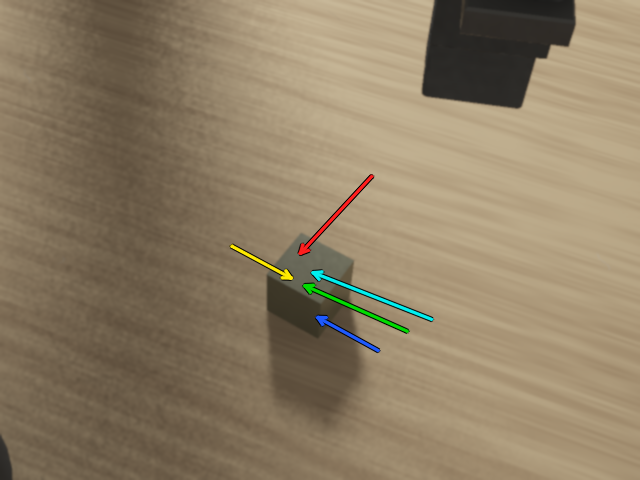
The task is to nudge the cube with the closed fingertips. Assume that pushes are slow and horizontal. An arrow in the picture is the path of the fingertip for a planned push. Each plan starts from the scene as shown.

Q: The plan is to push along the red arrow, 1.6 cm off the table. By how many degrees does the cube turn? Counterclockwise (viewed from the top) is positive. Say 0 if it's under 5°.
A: 24

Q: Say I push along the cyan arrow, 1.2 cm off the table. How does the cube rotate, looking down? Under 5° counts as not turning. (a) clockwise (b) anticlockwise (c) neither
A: b
